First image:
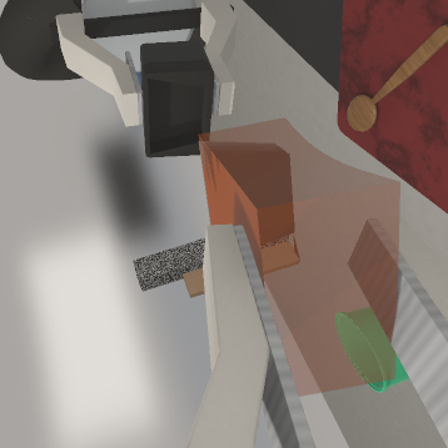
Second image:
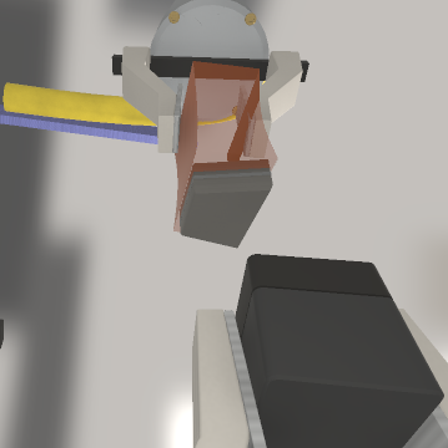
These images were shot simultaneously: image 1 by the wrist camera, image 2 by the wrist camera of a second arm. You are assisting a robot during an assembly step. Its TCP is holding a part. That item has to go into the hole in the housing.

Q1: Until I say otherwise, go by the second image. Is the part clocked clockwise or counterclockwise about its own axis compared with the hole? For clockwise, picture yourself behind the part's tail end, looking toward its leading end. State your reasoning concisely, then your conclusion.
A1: Across its leading end, its midline runs from [188, 216] to [252, 222]
Matched to the hole, that would run from [187, 218] to [253, 220]
So it's rolled about 7° counterclockwise
So: Counterclockwise

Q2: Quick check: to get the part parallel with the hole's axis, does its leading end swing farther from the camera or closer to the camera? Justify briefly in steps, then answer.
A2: Leading end at [220, 219]
30 mm back along its center line: [214, 141]
If it were straight, that would be at [216, 166]
The difference has a component of 27.3 px closer to the camera
At about 2.79 px/mm, that's 27.3 / 2.79 = 9.8 mm
Its tail end leans asin(9.8 / 30) = 19° that way, so its leading end points farther from the camera
So: Closer

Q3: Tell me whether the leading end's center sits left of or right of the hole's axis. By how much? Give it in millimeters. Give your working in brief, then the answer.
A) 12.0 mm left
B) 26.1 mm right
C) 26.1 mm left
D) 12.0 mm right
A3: Leading end at [220, 219], hole at [291, 319]
Gap along the axis ≈ 33.2 mm
Pushed straight in, it lands at [227, 315]
Its miss has a component of 62.1 px left
Scale that way ≈ 5.16 px/mm
Offset = 62.1 / 5.16 = 12.0 mm
So: A

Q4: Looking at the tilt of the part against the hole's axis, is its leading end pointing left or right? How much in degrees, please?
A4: 2 degrees left
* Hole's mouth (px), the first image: [177, 117]
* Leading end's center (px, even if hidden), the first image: [240, 185]
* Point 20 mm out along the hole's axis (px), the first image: [185, 155]
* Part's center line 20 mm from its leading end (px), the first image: [270, 223]
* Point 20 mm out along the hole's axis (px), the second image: [275, 253]
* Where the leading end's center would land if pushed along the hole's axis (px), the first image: [215, 116]

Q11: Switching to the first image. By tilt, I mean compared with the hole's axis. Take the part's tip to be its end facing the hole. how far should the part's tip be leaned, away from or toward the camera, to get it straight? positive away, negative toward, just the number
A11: -17°

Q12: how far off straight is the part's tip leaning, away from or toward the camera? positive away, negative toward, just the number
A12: +17°
